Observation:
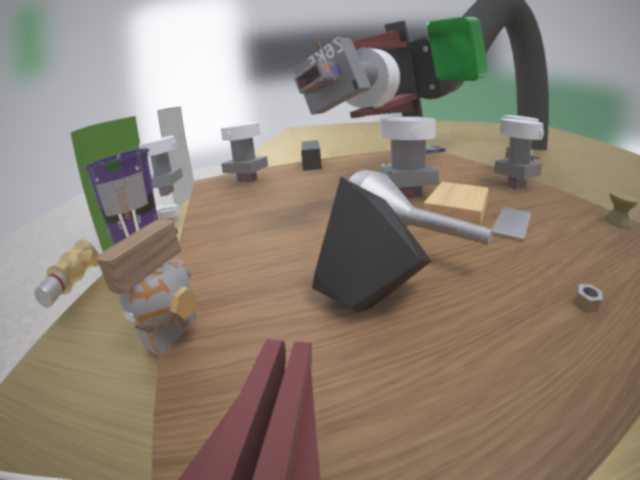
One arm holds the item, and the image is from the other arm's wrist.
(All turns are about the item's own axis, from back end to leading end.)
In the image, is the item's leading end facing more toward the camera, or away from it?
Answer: Toward

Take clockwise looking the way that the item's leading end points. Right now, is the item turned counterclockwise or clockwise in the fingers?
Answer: Clockwise

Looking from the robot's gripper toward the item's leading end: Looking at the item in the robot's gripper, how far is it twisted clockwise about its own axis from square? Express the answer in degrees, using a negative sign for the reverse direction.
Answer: 17

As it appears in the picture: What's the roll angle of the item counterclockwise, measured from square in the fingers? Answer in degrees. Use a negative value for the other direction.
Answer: 17
